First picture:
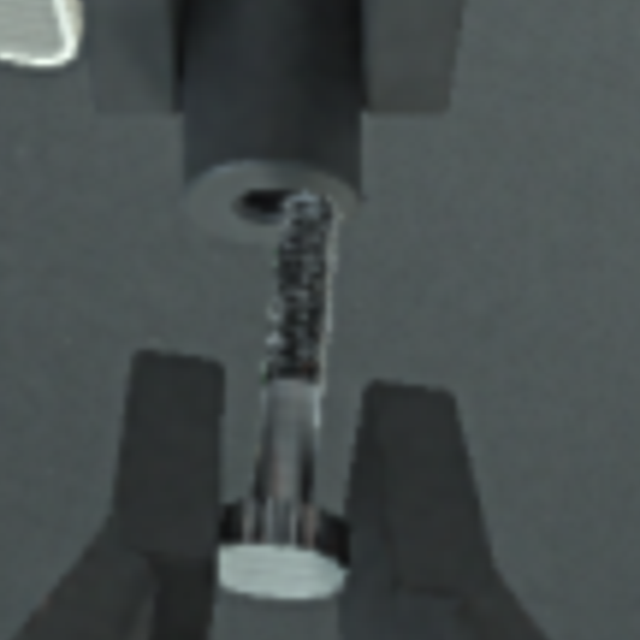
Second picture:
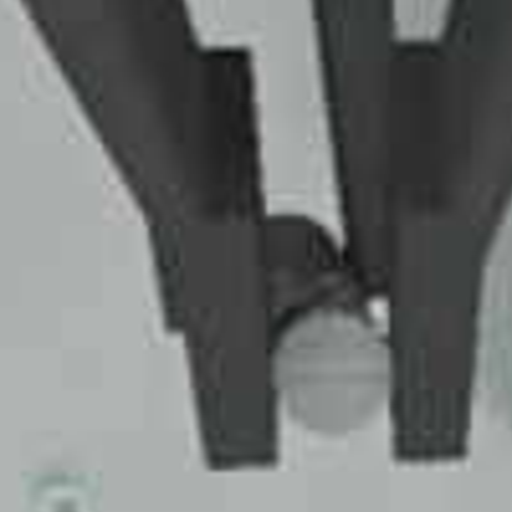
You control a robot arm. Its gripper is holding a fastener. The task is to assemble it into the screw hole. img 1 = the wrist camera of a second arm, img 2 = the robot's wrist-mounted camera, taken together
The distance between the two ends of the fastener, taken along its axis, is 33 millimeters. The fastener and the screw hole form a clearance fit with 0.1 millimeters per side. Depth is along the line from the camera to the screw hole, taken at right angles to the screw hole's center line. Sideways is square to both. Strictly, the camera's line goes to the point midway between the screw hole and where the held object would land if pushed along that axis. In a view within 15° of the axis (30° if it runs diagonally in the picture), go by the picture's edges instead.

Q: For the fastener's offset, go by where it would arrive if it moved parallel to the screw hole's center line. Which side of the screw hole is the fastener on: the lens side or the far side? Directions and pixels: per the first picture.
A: the lens side

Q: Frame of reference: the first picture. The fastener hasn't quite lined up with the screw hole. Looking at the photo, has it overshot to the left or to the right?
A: It has overshot to the right.

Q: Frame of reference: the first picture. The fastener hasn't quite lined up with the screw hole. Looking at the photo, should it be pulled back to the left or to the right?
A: It should be pulled back to the left.

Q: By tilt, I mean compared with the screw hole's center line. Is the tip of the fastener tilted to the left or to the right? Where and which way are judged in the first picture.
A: The tip is tilted to the right.

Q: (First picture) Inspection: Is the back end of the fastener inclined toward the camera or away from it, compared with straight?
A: The back end is inclined 3° toward the camera.

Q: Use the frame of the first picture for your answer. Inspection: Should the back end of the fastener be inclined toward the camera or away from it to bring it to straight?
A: The back end should be inclined 3° away from the camera.
